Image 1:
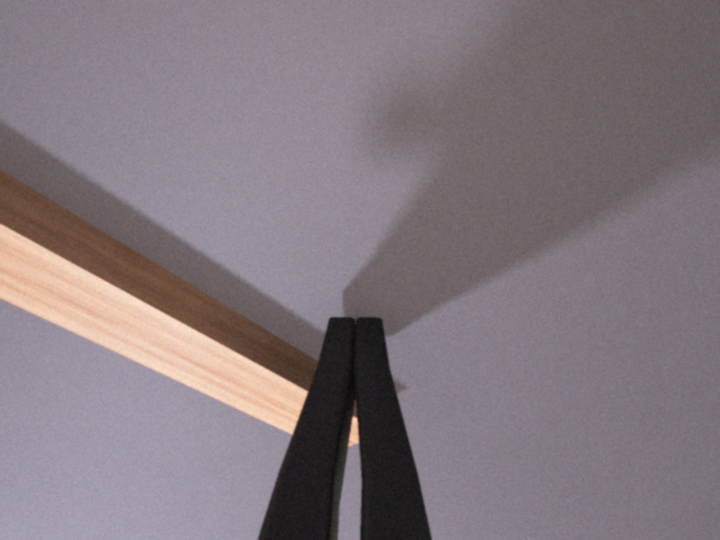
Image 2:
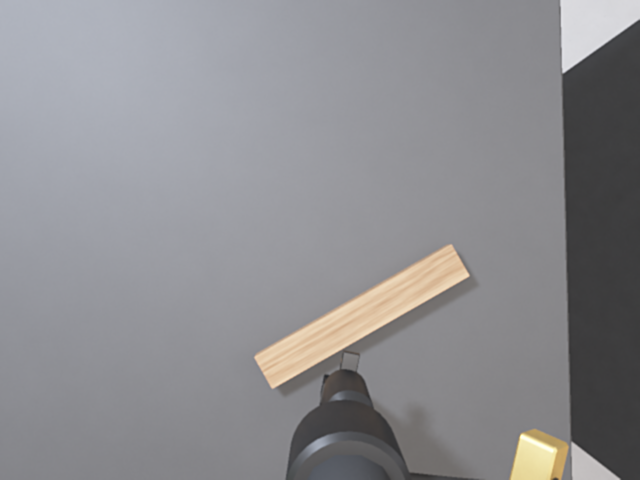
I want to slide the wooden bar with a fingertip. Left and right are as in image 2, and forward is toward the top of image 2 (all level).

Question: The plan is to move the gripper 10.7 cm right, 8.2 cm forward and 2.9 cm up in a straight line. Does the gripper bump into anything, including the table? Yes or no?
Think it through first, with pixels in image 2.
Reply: Path of the gripper's tip: (336, 386) to (476, 290)
Height above the table: 0.6 cm to 3.5 cm
Nothing is in the way.
Answer: No
